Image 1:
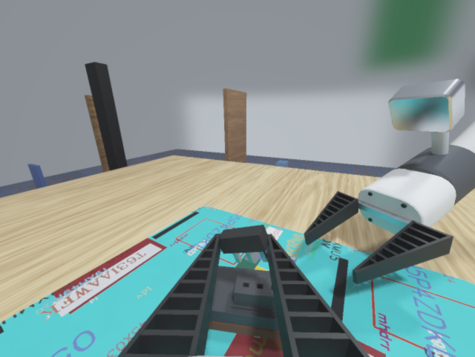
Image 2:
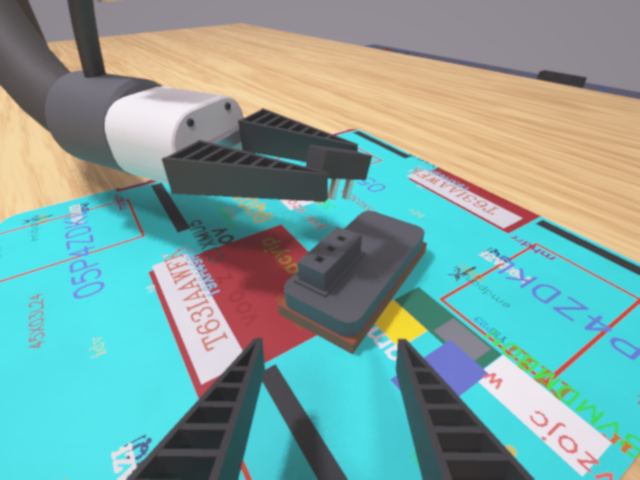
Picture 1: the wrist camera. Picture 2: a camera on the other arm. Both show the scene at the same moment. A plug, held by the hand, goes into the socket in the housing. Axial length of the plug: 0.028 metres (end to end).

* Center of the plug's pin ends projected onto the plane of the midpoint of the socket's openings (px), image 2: [331, 239]
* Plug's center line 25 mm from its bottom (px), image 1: [240, 234]
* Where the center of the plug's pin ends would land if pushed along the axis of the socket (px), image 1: [251, 288]
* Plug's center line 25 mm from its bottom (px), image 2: [341, 155]
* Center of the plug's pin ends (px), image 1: [252, 260]
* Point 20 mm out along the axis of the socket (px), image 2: [331, 220]

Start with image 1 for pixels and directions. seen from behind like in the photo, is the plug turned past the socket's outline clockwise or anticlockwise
clockwise

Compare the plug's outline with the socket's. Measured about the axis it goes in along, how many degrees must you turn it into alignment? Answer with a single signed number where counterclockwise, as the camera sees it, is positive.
+14.7 degrees
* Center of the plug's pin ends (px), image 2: [331, 199]

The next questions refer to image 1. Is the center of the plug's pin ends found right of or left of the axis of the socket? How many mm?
Left, 6.8 mm

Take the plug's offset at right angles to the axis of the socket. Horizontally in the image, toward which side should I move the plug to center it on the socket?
The right.
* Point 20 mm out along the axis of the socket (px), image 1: [260, 267]

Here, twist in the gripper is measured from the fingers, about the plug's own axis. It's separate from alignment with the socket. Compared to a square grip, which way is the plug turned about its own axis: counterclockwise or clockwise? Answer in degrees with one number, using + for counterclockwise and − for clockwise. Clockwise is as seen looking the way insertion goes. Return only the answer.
-22.5
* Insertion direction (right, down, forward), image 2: [0.01, 0.80, 0.60]

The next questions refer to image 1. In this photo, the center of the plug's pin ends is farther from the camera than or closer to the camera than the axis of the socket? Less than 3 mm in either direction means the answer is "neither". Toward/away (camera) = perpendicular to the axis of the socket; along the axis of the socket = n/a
Closer

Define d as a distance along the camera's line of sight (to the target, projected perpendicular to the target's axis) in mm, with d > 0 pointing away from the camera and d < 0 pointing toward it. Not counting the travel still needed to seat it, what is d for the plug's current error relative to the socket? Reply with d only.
-3.9
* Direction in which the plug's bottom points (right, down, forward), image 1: [0.37, 0.90, 0.23]
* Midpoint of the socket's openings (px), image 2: [331, 247]

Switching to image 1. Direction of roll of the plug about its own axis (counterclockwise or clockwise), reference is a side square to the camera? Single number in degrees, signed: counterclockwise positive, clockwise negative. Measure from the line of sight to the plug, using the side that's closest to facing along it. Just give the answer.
-35.5
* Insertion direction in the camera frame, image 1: [0.01, 0.95, 0.32]
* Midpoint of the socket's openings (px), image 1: [259, 285]

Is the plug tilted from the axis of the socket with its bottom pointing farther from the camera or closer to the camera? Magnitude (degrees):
Closer, 1.9°
